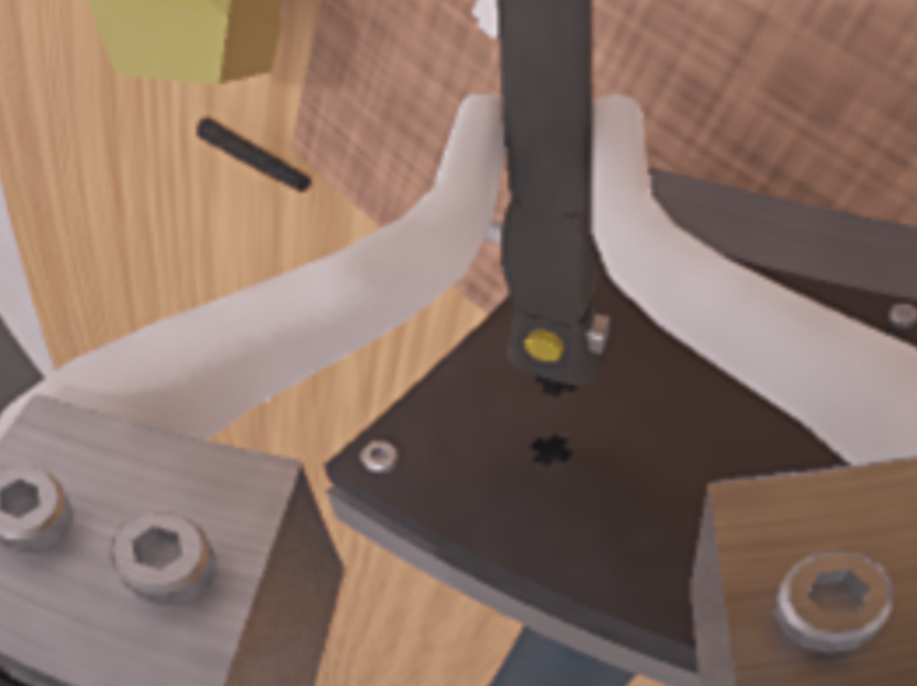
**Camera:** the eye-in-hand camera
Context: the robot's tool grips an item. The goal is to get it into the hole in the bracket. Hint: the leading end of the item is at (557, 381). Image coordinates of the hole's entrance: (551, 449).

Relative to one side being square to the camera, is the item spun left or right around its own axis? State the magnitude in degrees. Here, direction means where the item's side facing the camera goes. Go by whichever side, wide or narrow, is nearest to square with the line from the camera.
Hard to tell from this view: somewhere between 36° left and 7° left. A closer look or another angle would help.
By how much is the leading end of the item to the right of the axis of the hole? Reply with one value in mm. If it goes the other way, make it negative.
1.0
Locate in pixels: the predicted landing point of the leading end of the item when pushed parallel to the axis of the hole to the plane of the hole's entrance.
(558, 425)
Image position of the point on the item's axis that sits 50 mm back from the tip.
(545, 69)
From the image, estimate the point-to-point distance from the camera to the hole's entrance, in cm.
11.4 cm
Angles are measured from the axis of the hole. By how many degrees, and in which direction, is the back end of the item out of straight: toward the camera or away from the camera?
8°, toward the camera
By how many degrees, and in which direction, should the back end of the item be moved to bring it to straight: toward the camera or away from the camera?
8°, away from the camera
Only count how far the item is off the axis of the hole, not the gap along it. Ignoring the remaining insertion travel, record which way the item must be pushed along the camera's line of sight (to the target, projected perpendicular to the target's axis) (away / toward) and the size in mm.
Toward, 4.4 mm
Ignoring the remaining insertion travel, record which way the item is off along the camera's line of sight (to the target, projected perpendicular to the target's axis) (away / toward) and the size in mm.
Away, 4.4 mm
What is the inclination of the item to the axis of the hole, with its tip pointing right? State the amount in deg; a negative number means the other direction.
1
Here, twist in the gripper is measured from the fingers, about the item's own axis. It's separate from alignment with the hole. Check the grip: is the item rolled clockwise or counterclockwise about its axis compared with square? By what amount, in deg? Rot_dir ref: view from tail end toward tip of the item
Hard to tell from this view: somewhere between 27° clockwise and 2° counterclockwise. A closer look or another angle would help.
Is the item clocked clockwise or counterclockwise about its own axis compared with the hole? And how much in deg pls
Unclear from this view: probably between 7° clockwise and 22° counterclockwise. I'd look again from closer, or from another side.
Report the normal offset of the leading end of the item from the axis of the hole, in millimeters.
4.5 mm
